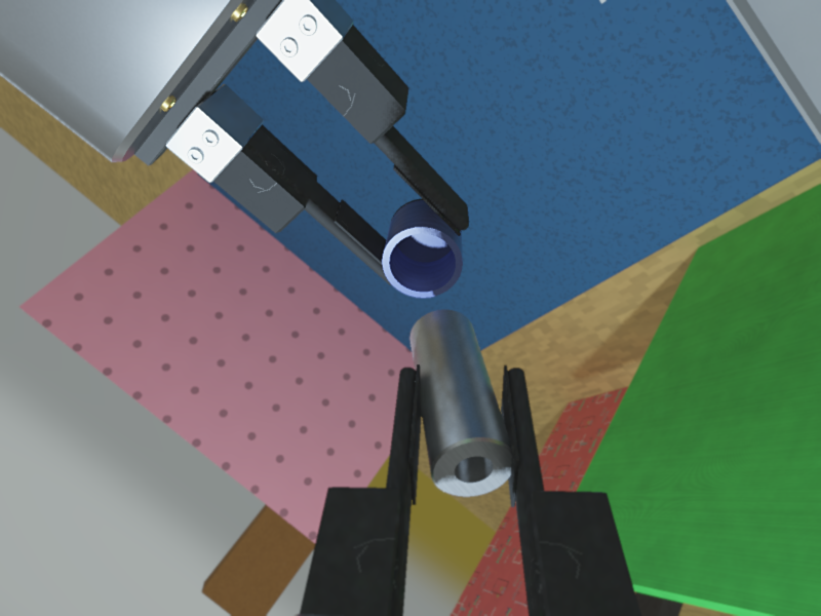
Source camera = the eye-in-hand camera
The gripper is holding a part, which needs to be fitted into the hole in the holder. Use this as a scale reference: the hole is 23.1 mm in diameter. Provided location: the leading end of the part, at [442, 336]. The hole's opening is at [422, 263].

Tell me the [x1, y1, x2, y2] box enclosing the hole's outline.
[389, 233, 455, 291]
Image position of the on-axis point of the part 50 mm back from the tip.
[470, 456]
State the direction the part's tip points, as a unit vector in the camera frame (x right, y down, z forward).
[-0.10, -0.55, 0.83]
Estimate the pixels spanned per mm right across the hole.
2.9
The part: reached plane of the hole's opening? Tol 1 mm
no
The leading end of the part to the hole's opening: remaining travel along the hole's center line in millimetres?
22 mm
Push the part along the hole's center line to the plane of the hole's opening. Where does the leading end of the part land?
[443, 298]
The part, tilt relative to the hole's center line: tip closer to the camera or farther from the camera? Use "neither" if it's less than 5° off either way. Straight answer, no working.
neither
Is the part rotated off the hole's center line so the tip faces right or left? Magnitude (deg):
left, 9°
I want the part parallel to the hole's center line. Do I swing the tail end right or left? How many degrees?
left, 9°
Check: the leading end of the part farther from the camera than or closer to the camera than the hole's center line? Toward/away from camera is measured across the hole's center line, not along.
farther
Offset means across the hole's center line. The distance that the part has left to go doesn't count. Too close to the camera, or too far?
Too far.
